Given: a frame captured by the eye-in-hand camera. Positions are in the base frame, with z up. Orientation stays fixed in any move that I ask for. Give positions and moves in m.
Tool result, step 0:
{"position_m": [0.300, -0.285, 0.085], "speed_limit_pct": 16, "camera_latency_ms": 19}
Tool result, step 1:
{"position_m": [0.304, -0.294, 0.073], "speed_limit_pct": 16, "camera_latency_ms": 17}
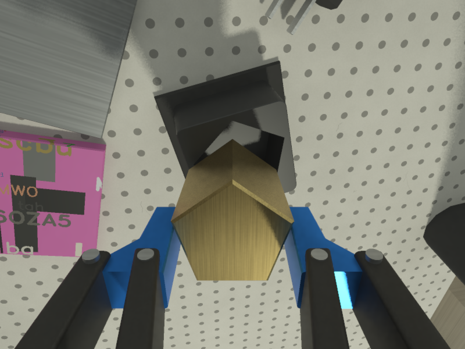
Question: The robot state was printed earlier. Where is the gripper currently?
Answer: [0.304, -0.294, 0.073]
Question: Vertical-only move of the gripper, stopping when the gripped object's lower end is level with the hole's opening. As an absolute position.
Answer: [0.304, -0.294, 0.064]
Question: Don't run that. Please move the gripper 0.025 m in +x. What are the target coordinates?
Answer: [0.329, -0.294, 0.073]
